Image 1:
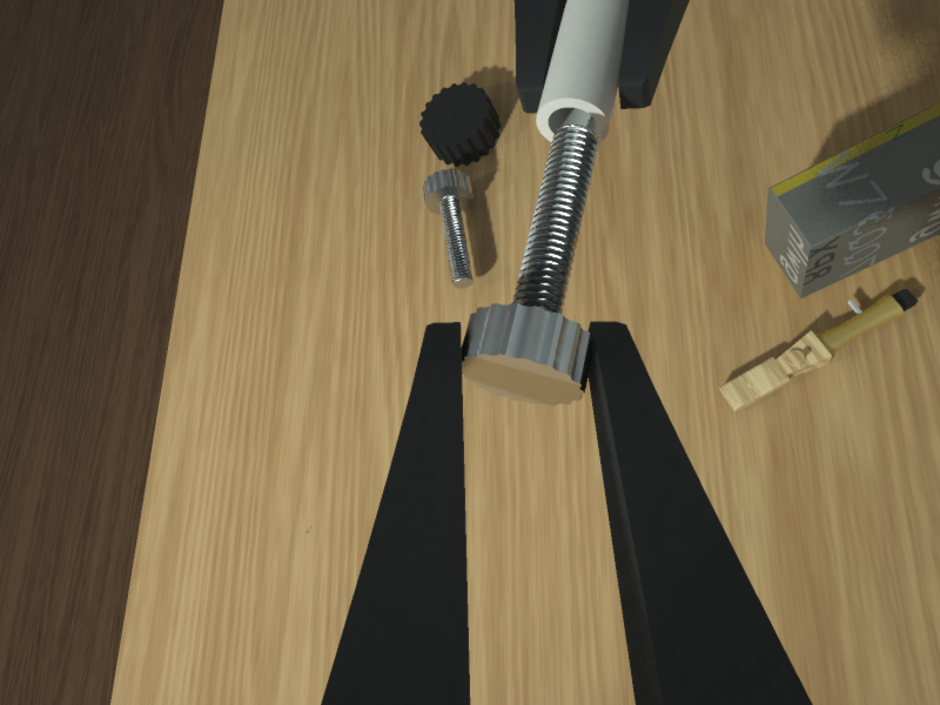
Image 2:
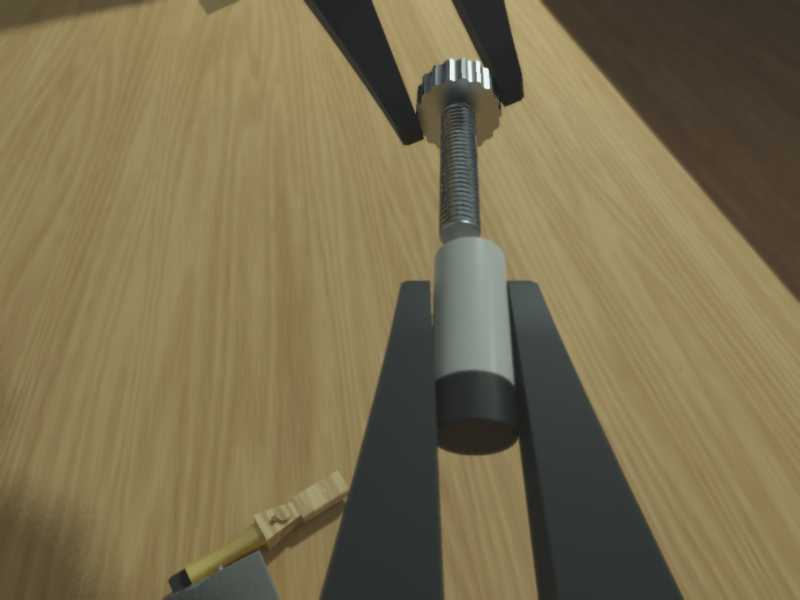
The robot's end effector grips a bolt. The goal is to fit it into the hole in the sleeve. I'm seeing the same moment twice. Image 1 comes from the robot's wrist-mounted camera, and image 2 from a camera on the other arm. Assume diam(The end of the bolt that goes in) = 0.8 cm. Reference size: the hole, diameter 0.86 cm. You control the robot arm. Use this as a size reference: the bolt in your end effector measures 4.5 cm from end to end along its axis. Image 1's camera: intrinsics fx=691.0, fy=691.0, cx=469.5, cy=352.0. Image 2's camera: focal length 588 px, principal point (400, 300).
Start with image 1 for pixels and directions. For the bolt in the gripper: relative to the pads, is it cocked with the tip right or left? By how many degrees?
Right, 15 degrees
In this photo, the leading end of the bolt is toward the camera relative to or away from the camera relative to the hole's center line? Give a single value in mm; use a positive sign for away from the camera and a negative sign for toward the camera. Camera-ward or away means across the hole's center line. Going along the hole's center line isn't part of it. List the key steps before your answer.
Image 1: tip at (576, 139), hole at (572, 124)
Image 2: tip at (459, 236), hole at (469, 261)
Let g be the gap along the axis, d the offset away from image 1's camera, and s the offset to the right in image 1
s ≈ 1.3 mm
In image 1 it looks 2.1 mm out along the axis: 0.76 g + 0.64 d = 2.1
In image 2 it looks 4.6 mm out along the axis: 0.75 g - 0.65 d - 0.12 s = 4.6
Solving: g = 4.5 mm, d = -2.1 mm
=> -2.1
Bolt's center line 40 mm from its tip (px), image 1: (526, 352)
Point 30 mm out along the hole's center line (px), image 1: (536, 272)
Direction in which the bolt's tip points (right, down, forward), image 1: [0.24, -0.90, 0.35]
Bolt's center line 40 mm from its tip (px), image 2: (458, 108)
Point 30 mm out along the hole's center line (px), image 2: (466, 155)
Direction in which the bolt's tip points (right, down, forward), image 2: [-0.05, 0.79, -0.61]
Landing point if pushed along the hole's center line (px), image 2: (460, 254)
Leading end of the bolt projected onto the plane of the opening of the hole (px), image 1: (581, 118)
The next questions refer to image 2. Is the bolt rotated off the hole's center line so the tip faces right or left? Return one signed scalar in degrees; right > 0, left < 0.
0
